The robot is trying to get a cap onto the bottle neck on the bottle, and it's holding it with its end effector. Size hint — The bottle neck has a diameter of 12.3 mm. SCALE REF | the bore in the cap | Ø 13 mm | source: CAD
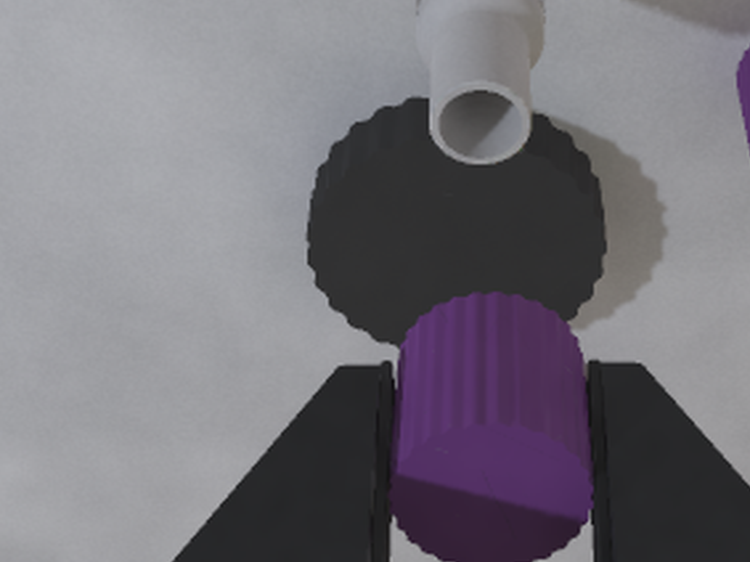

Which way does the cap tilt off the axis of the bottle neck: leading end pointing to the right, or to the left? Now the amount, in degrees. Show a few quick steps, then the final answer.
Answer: Leading end at (490, 366)
10 mm back along its center line: (490, 434)
If it were straight, that would be at (491, 443)
The difference has a component of 0.3 px to the left
At about 10.67 px/mm, that's 0.3 / 10.67 = 0.0 mm
Its back end leans asin(0.0 / 10) = 0° that way
Final answer: 0 deg

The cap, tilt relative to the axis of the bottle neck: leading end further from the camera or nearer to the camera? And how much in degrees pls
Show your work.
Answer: If it were straight, the cap would be seen about 46° from end-on
It's seen about 39° from end-on
Its back end leans 46 - 39 = 7° nearer to the camera, so its leading end points further from the camera
Final answer: 7 deg further

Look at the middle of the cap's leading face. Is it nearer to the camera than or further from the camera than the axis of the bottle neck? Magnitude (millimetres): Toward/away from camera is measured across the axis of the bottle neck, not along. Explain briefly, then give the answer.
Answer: Leading end at (490, 366), bottle neck at (480, 125)
Gap along the axis ≈ 42.2 mm
Pushed straight on, it lands at (489, 107)
Its miss has a component of 17.8 px nearer to the camera
Scale that way ≈ 6.87 px/mm
Offset = 17.8 / 6.87 = 2.6 mm
Final answer: 2.6 mm nearer
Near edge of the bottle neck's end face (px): (480, 82)
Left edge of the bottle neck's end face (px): (429, 125)
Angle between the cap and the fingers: 13 deg
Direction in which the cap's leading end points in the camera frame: [0.00, -0.65, 0.76]
